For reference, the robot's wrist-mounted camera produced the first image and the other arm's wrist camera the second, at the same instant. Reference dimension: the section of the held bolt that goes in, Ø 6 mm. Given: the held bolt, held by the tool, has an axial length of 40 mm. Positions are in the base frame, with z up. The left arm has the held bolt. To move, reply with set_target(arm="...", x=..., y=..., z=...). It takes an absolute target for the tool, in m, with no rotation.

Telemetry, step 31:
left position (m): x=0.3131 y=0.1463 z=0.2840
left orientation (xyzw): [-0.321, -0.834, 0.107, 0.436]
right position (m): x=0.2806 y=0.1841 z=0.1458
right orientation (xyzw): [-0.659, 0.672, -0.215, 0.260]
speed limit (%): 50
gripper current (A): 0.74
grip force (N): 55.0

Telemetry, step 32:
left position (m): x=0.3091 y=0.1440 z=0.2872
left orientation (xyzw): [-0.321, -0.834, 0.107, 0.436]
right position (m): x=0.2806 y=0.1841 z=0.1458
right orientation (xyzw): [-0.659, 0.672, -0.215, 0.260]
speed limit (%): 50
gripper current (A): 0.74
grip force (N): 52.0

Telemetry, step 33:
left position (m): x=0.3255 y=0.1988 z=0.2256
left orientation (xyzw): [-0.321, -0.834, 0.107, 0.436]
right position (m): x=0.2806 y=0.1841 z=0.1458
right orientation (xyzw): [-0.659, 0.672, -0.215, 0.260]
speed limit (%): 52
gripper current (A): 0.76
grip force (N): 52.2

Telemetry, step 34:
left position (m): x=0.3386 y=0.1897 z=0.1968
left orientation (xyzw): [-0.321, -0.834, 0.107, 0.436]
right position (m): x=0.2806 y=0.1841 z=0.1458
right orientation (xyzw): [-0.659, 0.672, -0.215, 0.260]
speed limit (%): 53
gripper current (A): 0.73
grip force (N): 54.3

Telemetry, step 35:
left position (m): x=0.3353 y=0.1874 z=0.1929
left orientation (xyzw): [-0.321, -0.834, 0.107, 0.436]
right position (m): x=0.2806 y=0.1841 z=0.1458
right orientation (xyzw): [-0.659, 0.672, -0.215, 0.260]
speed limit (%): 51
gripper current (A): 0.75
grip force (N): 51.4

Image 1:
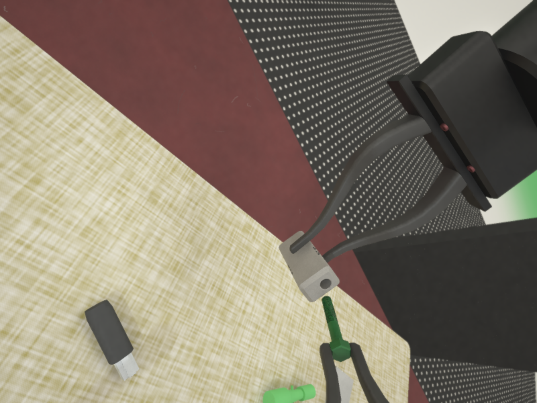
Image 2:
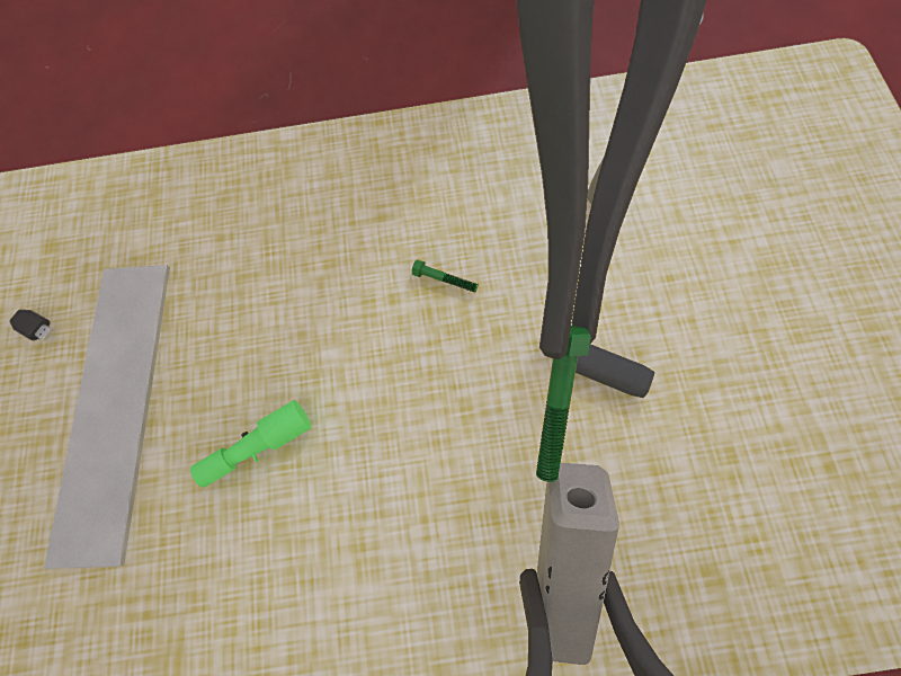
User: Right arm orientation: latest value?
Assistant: [-0.659, 0.672, -0.215, 0.260]
